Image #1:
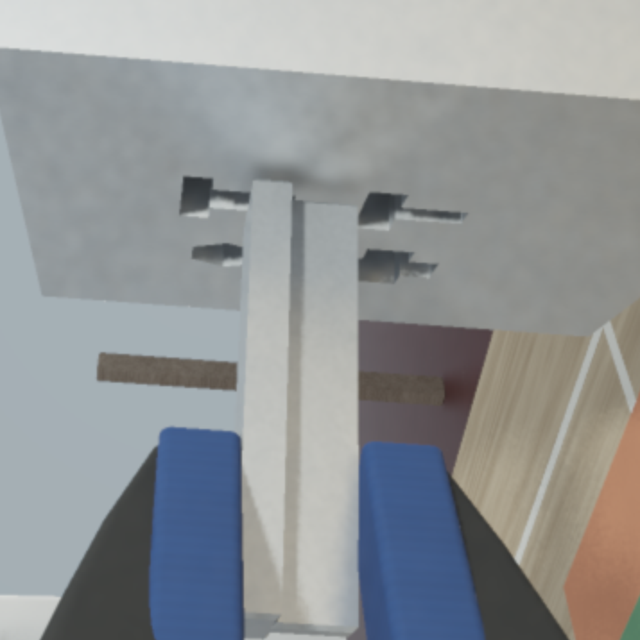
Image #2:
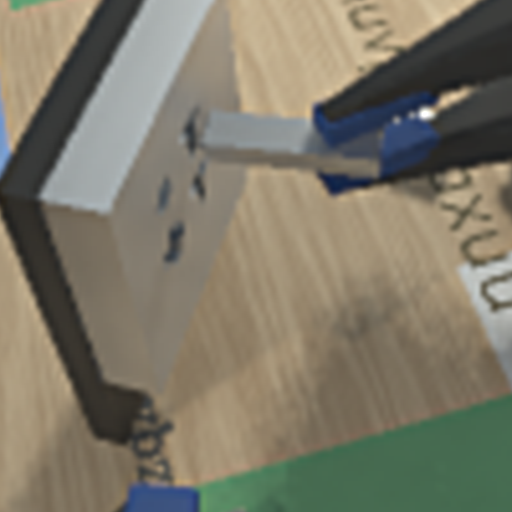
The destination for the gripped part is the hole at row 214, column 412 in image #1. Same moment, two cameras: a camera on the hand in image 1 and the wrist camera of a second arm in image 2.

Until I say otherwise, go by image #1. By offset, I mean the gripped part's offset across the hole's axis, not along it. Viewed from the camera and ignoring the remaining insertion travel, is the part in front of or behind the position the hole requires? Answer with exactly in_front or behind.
in_front
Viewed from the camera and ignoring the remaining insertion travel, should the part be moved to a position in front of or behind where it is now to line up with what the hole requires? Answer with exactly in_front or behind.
behind
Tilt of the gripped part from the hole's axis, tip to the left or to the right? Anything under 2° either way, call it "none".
none
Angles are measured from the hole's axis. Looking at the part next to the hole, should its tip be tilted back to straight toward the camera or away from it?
Its tip should be tilted back toward the camera.
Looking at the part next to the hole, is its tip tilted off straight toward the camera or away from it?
Its tip is tilted off away from the camera.
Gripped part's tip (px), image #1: (301, 206)
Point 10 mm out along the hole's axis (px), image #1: (411, 299)
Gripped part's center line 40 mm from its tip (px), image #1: (294, 581)
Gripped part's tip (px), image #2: (206, 141)
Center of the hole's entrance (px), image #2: (200, 186)
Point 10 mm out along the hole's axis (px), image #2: (236, 193)
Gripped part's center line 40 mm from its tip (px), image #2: (362, 156)
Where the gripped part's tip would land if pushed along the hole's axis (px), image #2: (200, 140)
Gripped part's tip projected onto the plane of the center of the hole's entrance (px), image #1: (302, 190)
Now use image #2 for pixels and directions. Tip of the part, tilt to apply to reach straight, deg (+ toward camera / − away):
-5°
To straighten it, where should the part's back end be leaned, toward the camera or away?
It should be leaned toward the camera.
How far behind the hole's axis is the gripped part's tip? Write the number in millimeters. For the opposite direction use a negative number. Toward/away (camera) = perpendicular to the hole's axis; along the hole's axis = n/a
-7.4
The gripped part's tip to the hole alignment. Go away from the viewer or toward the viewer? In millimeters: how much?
Away, 7.4 mm
